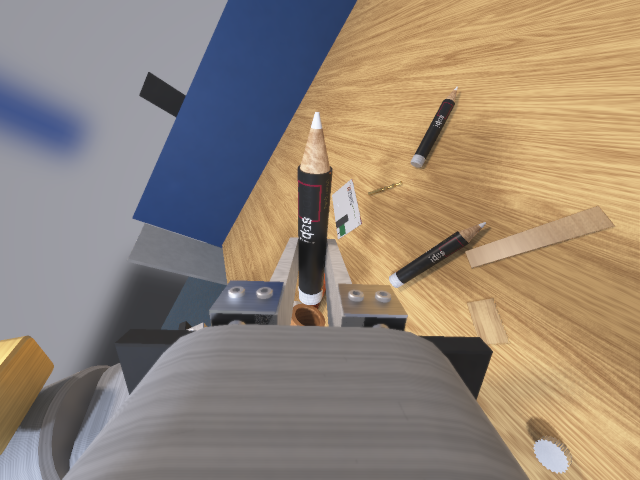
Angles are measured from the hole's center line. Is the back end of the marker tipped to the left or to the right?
left

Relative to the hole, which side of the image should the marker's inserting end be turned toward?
Left

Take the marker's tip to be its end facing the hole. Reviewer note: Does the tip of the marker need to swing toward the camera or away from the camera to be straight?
The tip needs to swing 17° toward the camera.

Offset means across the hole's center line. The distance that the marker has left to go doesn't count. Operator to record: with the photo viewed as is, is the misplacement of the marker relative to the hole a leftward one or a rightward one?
Leftward

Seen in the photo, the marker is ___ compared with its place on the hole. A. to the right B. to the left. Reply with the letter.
B

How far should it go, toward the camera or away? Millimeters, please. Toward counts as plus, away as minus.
+5.7 mm

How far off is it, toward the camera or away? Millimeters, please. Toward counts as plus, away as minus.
-5.7 mm

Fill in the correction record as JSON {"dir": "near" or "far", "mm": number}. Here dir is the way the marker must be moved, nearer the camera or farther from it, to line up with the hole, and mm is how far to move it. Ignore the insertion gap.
{"dir": "near", "mm": 5.7}
